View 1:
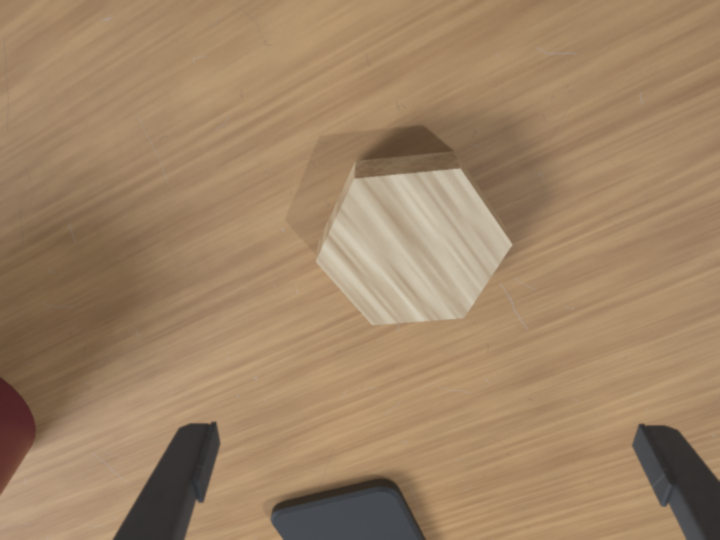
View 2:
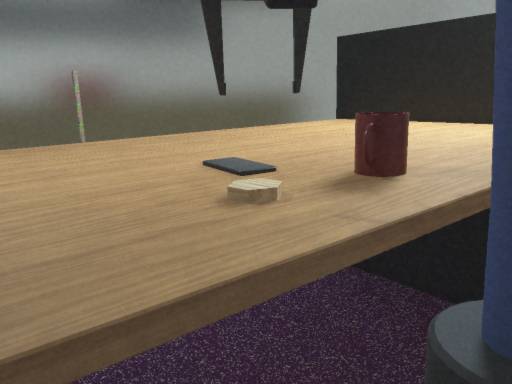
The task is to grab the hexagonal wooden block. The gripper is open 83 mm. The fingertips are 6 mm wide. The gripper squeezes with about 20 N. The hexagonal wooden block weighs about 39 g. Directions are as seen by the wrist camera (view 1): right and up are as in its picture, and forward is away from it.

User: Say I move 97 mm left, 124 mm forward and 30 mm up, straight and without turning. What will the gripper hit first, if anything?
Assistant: Nothing

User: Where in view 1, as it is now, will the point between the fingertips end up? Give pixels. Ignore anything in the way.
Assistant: (155, 276)

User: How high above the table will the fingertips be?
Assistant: 12 mm

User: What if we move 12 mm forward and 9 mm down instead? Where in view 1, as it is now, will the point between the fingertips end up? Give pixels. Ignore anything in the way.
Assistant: (420, 456)

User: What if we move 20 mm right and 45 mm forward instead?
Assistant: (480, 388)

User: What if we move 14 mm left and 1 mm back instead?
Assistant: (354, 435)

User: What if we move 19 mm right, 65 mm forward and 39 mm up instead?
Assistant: (462, 247)

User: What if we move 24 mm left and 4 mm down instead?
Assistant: (305, 451)

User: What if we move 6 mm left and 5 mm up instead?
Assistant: (396, 406)

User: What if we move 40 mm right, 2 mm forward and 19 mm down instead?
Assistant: (619, 523)
